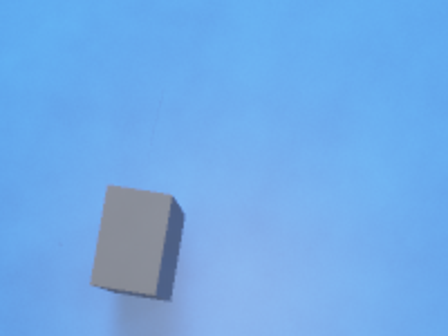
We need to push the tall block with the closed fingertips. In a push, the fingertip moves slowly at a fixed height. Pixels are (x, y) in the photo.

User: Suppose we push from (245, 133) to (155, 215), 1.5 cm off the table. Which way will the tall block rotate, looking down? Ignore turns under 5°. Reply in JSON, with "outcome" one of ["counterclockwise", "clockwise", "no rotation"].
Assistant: {"outcome": "counterclockwise"}
